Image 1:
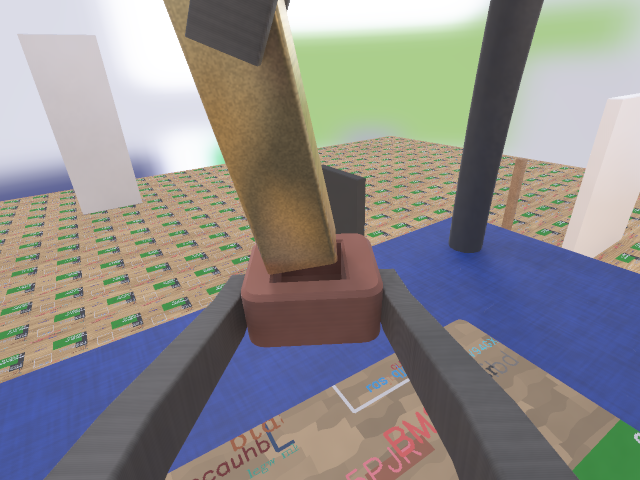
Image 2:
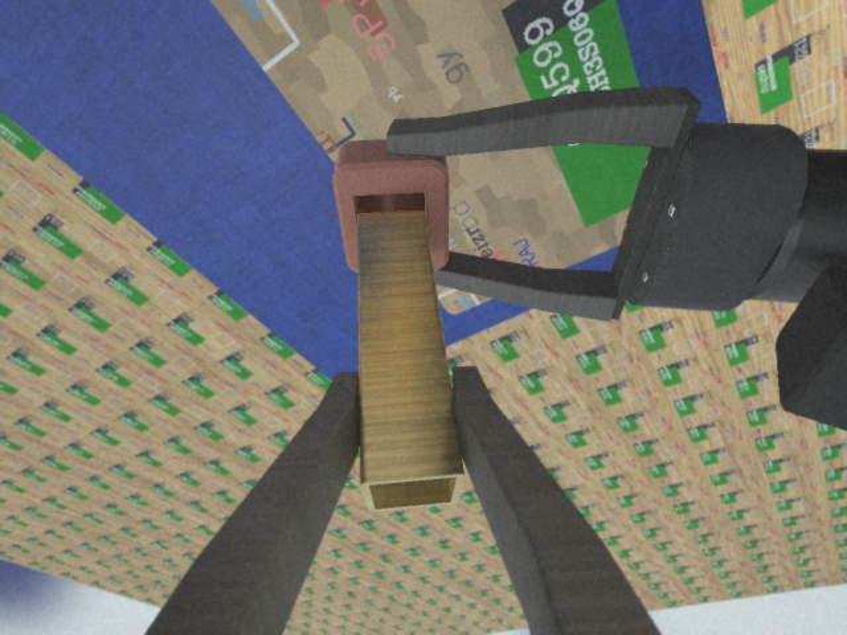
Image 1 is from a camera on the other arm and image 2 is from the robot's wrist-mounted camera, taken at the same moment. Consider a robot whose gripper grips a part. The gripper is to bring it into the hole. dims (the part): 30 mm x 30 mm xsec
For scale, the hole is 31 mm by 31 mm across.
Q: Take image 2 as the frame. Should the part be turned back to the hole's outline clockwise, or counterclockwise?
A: counterclockwise
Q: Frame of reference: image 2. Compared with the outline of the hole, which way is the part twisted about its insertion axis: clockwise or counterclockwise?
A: It's twisted clockwise.
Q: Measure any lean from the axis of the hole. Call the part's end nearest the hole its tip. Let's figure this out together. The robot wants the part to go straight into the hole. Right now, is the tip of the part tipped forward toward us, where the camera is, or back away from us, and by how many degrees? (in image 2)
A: Forward toward us, 9.8 degrees.
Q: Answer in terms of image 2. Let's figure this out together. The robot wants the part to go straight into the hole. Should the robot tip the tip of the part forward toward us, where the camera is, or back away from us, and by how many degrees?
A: Back away from us, 9.8 degrees.
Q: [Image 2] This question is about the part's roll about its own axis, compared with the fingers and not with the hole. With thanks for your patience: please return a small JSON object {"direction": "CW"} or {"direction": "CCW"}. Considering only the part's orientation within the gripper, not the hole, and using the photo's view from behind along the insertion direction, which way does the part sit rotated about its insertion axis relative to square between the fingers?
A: {"direction": "CW"}
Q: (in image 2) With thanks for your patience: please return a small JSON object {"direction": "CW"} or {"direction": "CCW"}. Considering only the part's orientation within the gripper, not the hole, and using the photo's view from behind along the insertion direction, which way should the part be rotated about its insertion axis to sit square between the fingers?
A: {"direction": "CCW"}
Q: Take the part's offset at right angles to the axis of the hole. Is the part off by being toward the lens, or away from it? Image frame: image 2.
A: Away from the lens, 2.5 mm.
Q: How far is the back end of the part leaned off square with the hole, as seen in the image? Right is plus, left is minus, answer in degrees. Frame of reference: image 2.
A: 4.3°
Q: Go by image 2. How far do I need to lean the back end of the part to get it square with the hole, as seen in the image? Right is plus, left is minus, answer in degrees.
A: -4.3°
